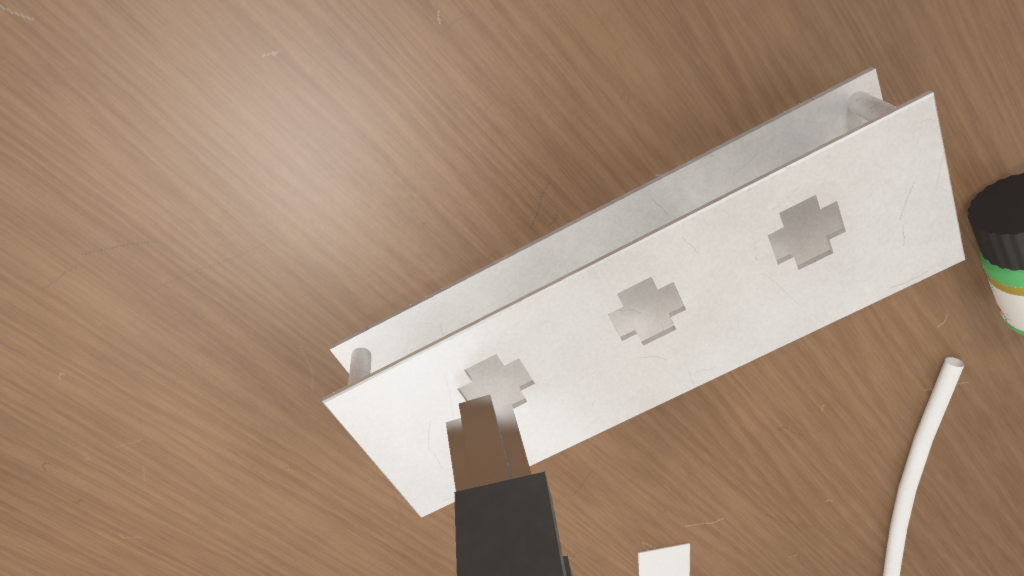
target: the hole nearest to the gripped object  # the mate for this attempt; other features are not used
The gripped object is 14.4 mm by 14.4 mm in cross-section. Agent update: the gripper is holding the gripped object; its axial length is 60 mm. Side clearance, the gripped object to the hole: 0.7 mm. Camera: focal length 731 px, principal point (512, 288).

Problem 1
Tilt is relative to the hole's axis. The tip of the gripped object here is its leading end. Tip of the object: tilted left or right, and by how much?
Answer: Left by 3°

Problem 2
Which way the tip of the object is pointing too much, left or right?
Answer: It points too much to the left.

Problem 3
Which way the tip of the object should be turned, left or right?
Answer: It should be turned to the right.

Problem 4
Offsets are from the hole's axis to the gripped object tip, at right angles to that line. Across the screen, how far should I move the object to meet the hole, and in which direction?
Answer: 4.4 mm to the right

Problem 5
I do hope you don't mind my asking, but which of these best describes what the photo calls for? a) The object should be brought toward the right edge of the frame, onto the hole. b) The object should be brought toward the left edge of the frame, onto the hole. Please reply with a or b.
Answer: a

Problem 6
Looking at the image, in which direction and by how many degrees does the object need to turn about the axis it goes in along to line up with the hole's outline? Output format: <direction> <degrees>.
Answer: counterclockwise 14

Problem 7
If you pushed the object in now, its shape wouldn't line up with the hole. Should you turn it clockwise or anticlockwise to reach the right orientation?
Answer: Turn it anticlockwise.
